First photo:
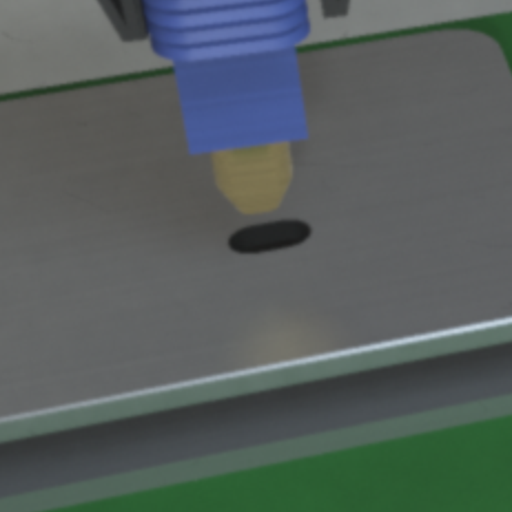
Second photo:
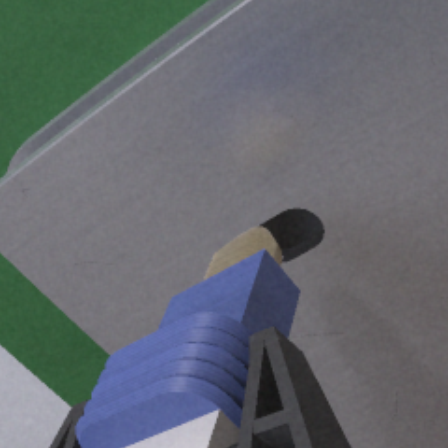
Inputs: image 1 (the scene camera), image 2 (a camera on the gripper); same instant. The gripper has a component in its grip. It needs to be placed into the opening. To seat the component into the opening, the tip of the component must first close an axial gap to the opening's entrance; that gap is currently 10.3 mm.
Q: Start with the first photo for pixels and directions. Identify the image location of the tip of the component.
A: (258, 205)
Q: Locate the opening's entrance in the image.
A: (269, 236)
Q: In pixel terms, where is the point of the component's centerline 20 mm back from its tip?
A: (240, 93)
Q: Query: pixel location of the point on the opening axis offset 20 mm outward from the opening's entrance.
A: (247, 125)
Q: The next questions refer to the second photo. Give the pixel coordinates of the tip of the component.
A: (253, 240)
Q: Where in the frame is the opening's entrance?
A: (287, 236)
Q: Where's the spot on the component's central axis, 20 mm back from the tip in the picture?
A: (223, 324)
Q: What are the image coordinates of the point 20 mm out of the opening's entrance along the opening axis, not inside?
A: (273, 317)
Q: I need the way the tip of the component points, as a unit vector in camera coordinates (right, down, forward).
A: [0.19, -0.52, 0.83]
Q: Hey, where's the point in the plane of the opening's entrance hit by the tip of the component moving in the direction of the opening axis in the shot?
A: (262, 202)
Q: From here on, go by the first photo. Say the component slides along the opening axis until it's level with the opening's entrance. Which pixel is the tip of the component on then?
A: (270, 262)
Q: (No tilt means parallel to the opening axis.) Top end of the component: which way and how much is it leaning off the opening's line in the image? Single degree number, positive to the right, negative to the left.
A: 2°
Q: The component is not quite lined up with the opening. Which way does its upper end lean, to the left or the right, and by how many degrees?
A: To the right, 2°
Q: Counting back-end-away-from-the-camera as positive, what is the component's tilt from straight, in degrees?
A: -4 degrees
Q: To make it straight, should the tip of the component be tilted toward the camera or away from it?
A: The tip should be tilted 4° toward the camera.
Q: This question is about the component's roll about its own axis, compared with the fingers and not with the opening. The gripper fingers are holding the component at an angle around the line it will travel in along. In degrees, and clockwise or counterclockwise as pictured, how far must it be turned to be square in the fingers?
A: 4 degrees, clockwise
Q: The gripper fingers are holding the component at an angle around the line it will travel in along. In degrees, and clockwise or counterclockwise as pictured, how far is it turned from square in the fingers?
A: 4 degrees, counterclockwise
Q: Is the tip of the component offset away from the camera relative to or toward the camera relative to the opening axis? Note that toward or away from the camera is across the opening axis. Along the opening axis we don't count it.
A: toward
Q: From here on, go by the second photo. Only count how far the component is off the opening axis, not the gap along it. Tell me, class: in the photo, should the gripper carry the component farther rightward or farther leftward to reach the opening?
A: It should carry it farther rightward.
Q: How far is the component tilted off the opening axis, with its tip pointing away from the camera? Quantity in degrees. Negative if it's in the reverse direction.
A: 1
